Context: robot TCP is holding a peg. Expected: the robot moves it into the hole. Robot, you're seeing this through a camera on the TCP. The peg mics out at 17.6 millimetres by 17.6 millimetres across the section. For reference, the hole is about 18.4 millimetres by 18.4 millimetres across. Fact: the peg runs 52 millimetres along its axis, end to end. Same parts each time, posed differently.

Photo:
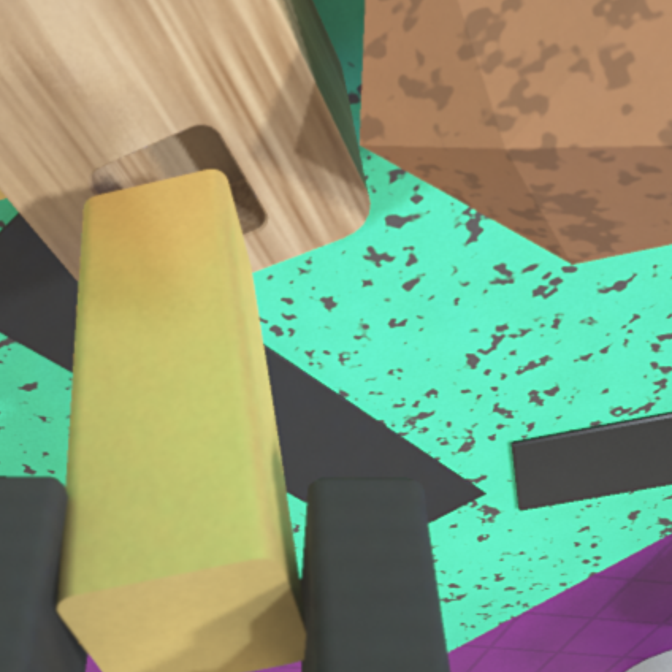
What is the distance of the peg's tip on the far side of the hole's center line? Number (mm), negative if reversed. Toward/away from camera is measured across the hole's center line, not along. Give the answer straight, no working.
-2
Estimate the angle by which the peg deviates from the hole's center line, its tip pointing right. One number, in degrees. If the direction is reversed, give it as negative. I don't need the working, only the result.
-4
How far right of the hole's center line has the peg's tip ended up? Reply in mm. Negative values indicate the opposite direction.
-1
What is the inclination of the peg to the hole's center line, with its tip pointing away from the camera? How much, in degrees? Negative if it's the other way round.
2
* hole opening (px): (180, 201)
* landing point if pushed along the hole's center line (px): (173, 191)

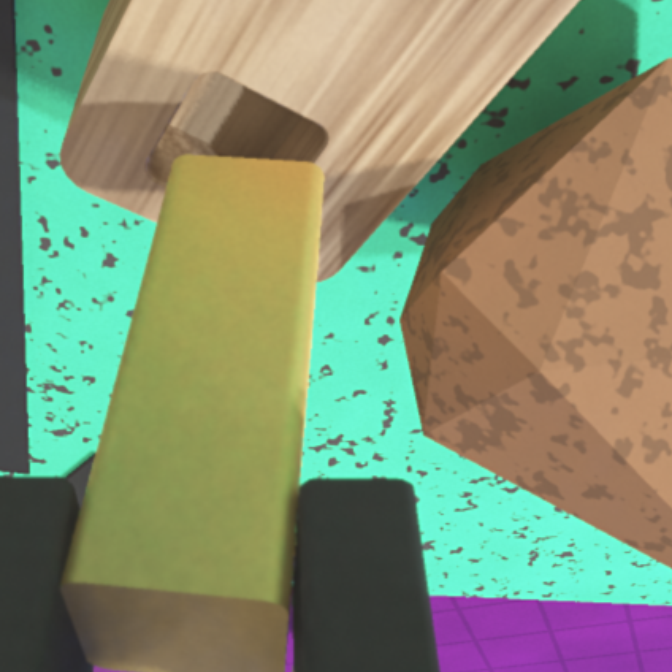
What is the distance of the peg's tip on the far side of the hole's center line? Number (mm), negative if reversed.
0
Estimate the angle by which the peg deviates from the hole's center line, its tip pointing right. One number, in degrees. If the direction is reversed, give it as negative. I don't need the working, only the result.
4
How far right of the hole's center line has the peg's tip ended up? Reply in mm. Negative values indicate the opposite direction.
2
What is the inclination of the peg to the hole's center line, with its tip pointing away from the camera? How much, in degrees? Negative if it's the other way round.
-2
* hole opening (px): (234, 154)
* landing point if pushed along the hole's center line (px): (252, 158)

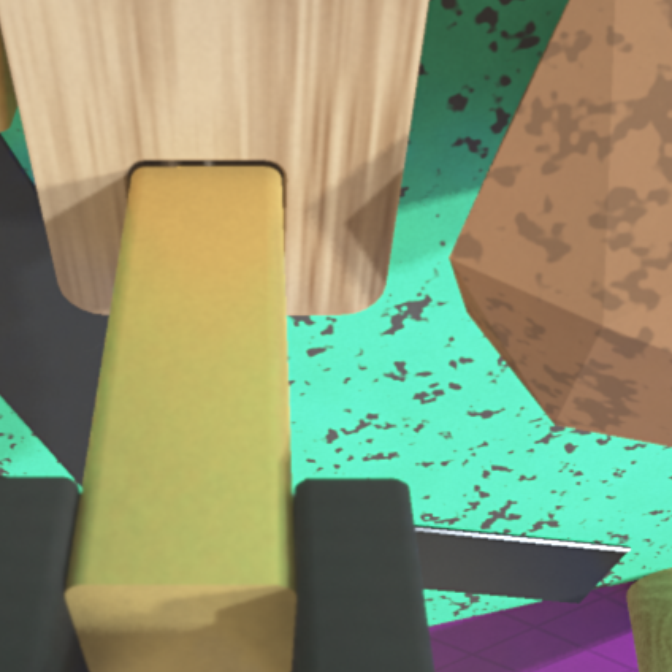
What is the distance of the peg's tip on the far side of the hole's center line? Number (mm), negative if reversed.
0
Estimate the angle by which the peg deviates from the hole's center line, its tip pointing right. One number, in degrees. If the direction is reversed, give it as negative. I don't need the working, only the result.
0
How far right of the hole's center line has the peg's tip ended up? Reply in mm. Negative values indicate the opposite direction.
0
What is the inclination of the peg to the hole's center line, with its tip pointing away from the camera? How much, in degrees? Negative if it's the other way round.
0
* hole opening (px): (207, 224)
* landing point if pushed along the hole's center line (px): (208, 224)

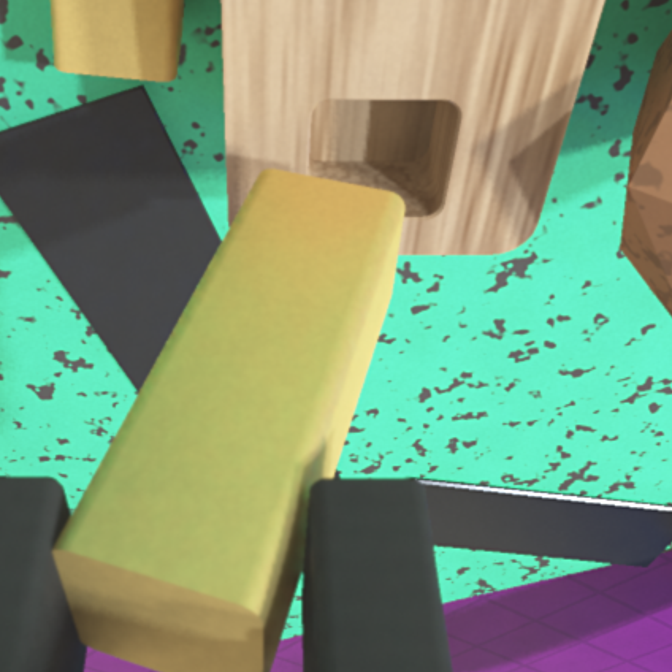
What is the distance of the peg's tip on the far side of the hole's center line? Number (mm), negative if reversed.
0
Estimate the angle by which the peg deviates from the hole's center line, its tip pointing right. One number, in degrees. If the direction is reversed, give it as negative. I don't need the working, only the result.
18
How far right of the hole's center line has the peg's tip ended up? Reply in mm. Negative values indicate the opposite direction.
-8
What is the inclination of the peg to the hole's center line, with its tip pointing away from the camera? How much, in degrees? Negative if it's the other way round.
4
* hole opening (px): (379, 163)
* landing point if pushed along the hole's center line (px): (321, 172)

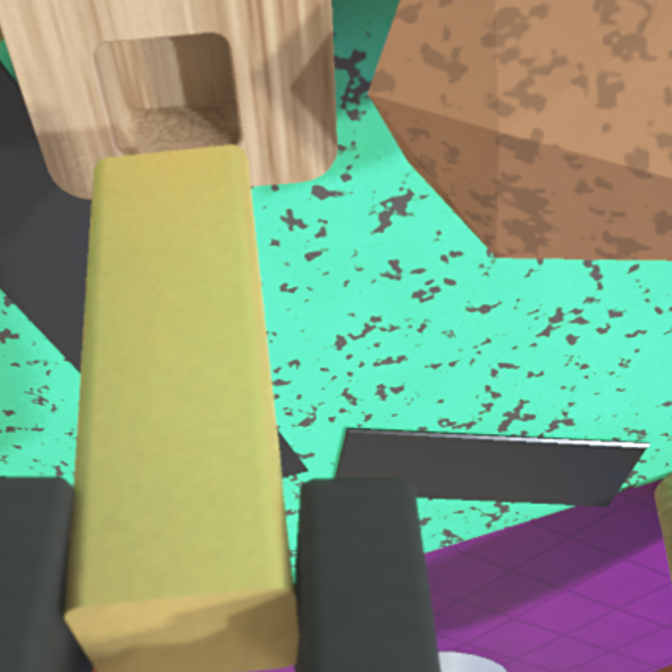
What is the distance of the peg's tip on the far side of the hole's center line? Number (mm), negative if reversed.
-1
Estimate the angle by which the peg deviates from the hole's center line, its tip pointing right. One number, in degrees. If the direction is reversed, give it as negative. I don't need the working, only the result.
-5
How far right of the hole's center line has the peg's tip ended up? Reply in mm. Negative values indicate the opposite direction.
3
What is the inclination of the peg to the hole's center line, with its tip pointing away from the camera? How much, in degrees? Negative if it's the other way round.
-3
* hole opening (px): (169, 100)
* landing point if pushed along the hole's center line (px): (190, 100)

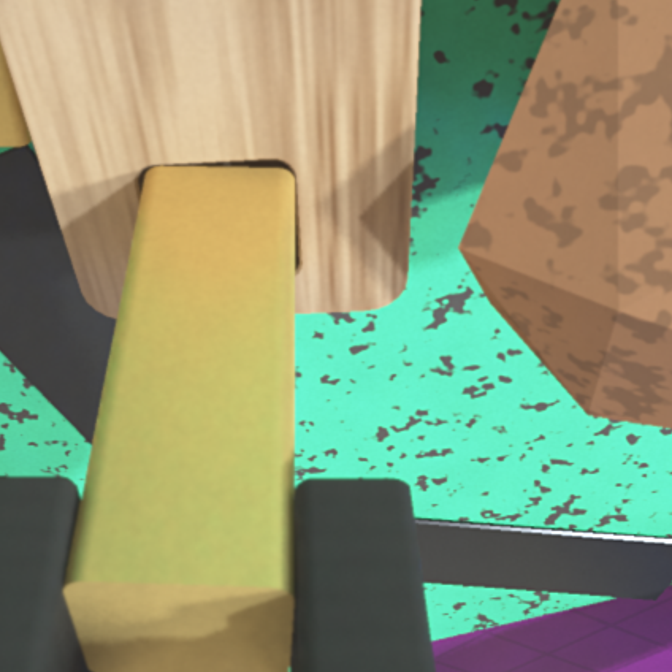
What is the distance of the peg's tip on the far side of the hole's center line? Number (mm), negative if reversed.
0
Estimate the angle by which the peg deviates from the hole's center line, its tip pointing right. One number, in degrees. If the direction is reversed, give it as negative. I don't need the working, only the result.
0
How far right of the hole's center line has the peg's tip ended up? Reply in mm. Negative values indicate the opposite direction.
0
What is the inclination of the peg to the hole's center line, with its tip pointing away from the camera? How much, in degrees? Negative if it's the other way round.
0
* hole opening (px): (221, 225)
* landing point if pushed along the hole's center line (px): (221, 225)

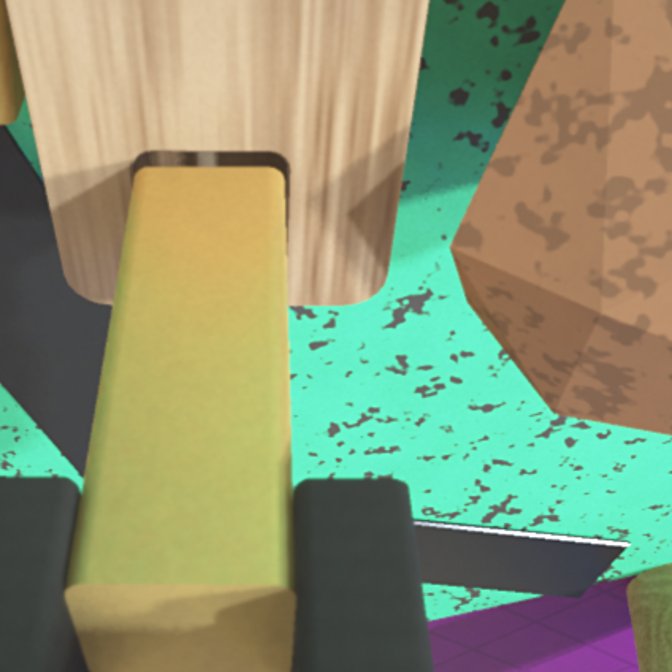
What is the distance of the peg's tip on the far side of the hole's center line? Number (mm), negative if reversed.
0
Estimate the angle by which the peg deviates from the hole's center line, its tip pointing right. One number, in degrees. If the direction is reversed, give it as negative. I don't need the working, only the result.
0
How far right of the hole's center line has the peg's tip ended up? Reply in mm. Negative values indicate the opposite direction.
0
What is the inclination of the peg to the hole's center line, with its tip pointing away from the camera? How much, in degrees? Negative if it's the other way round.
0
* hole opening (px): (212, 214)
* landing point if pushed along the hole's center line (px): (212, 214)

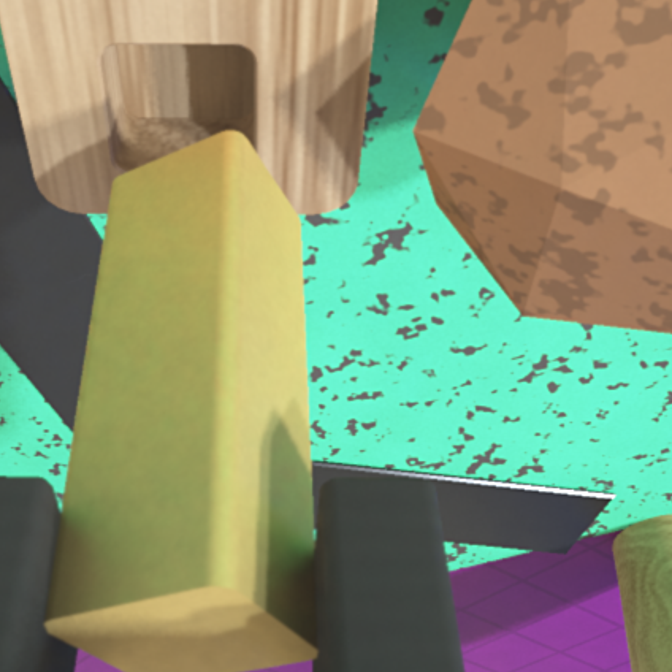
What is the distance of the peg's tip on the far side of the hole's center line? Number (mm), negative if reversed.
5
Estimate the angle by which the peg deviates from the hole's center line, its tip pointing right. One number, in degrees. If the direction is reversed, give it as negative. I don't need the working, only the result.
-1
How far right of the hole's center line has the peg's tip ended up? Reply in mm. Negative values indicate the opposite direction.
4
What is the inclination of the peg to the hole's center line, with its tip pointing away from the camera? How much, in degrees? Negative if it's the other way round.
-5
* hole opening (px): (180, 114)
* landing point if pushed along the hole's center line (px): (212, 149)
